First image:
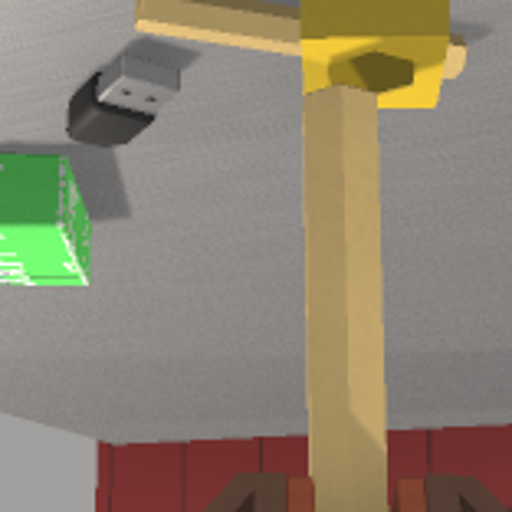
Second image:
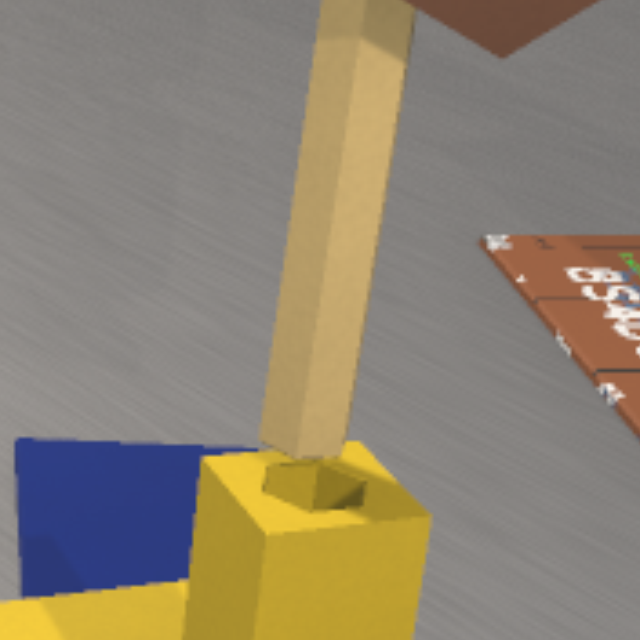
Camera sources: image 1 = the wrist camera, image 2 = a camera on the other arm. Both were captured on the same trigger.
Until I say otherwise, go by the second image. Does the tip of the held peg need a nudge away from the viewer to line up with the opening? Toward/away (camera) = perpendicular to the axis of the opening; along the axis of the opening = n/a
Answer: No

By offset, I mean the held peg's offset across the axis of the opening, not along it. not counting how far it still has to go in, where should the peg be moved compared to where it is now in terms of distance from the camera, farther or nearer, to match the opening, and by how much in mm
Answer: nearer, 3 mm
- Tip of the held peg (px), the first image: (338, 100)
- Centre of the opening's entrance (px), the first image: (372, 75)
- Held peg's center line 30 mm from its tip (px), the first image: (345, 415)
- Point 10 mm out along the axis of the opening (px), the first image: (372, 177)
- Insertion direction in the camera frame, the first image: [0.02, -0.99, 0.12]
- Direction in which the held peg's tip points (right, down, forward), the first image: [-0.01, -0.99, 0.13]
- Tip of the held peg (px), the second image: (302, 440)
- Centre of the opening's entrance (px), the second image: (314, 485)
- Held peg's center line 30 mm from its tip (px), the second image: (355, 97)
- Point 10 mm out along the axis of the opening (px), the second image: (328, 375)
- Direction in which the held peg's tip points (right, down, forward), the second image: [-0.05, 0.90, 0.44]
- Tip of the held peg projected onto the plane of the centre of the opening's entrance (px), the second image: (299, 467)
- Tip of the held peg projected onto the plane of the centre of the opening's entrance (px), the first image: (339, 75)
